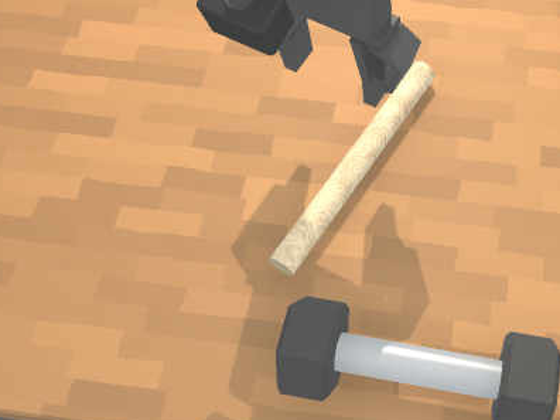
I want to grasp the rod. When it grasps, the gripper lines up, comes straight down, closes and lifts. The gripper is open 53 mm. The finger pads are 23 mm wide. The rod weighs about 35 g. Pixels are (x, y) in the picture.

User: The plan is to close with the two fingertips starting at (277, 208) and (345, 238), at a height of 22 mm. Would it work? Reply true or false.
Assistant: false
